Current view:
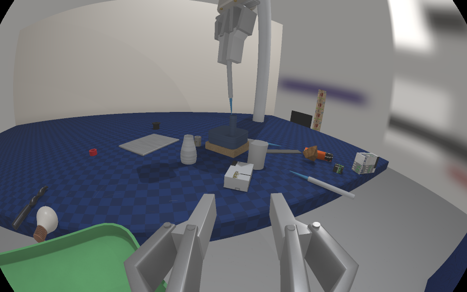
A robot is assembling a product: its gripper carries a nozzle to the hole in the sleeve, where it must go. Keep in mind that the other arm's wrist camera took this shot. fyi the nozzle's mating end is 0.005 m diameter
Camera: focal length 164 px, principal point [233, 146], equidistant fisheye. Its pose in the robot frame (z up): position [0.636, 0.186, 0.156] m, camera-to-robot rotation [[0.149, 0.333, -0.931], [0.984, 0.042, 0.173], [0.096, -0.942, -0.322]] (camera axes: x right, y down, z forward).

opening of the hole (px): [233, 115]
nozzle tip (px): [231, 114]
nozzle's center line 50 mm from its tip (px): [230, 88]
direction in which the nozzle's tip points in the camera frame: [0.03, 0.74, 0.67]
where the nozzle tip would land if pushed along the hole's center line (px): [231, 114]
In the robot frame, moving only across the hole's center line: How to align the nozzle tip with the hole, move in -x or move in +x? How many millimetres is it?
Hard to tell from this view: somewhere between 5 mm -x and 23 mm +x. I'd look again from closer, or from another side.
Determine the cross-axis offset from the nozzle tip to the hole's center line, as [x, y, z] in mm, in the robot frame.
[3.9, 2.7, -0.1]
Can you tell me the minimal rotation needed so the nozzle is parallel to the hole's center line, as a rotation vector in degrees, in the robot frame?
[-8, -18, -1]
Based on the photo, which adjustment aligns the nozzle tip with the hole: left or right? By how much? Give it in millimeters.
right, 3 mm
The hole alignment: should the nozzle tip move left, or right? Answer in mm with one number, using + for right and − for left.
+3
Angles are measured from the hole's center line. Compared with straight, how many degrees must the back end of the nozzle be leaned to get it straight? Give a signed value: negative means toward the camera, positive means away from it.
+19°
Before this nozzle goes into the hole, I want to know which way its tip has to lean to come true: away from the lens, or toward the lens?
Toward the lens
